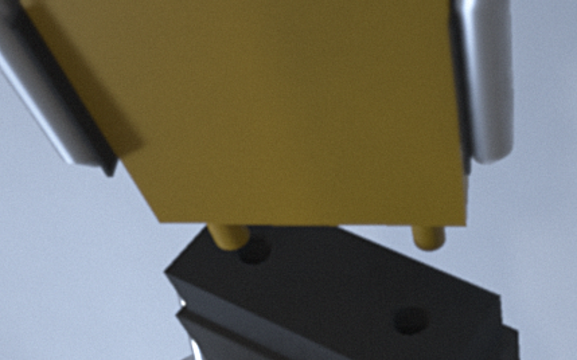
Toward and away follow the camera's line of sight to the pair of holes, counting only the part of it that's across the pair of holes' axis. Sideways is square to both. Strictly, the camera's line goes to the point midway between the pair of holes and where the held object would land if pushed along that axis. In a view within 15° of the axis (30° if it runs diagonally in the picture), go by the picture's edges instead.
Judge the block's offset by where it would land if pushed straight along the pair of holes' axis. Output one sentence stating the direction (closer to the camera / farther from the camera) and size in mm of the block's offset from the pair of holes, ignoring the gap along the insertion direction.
The block is 1.9 mm farther from the camera.

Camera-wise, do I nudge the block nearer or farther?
nearer

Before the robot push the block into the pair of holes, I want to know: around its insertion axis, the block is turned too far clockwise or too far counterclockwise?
Too far counterclockwise

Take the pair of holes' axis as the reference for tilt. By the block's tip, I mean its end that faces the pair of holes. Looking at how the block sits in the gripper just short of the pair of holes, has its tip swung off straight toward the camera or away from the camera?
Its tip has swung 3° away from the camera.

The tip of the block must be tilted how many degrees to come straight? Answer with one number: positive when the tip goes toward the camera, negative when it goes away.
+3°

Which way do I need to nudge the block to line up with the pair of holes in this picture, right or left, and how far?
Left, 2.2 mm

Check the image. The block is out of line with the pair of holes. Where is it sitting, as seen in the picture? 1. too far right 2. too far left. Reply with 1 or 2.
1
